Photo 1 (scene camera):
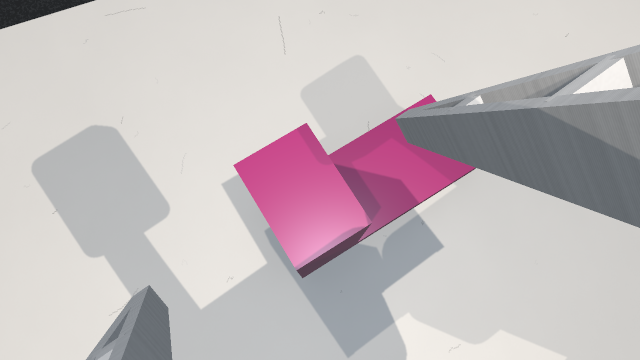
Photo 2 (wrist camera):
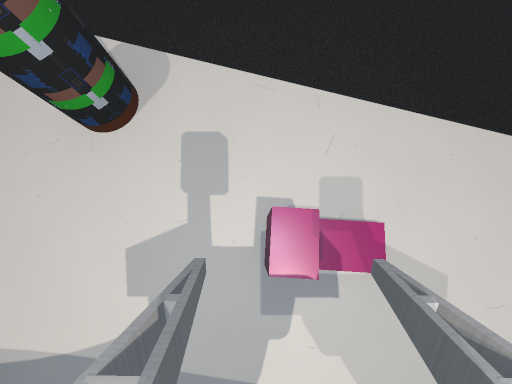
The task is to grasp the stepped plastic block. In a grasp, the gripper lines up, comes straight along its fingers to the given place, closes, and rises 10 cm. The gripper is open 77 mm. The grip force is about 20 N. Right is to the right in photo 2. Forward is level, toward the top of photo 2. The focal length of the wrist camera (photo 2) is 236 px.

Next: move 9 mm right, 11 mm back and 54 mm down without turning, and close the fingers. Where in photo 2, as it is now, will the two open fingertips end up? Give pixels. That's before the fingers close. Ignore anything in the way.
[234, 272] and [347, 273]

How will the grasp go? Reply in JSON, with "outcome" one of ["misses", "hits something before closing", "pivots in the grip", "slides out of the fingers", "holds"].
{"outcome": "holds"}
